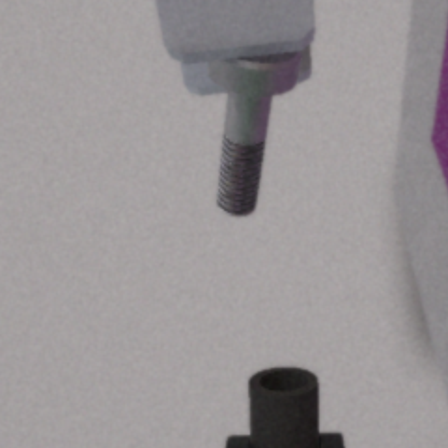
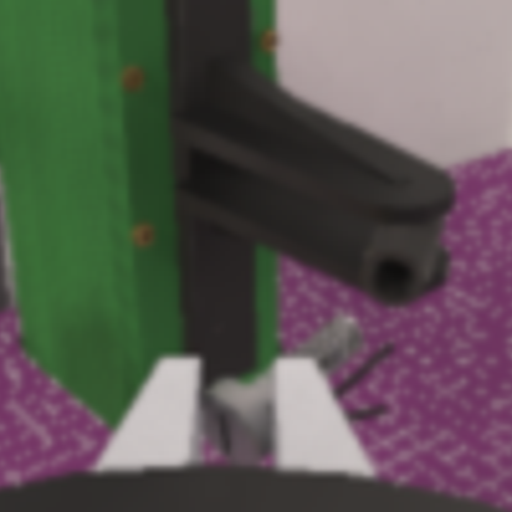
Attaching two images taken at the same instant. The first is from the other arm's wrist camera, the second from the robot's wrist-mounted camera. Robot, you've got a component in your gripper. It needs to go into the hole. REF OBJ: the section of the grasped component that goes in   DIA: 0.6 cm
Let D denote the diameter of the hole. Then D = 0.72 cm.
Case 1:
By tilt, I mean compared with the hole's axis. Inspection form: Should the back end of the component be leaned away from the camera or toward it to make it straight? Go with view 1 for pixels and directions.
The back end should be leaned 27.2° away from the camera.
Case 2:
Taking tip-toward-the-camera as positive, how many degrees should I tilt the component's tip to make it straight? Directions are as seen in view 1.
27.2 degrees
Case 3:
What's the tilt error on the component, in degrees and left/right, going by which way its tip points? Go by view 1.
8.1° left
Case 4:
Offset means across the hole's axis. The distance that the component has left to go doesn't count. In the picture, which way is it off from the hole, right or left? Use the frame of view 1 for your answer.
left
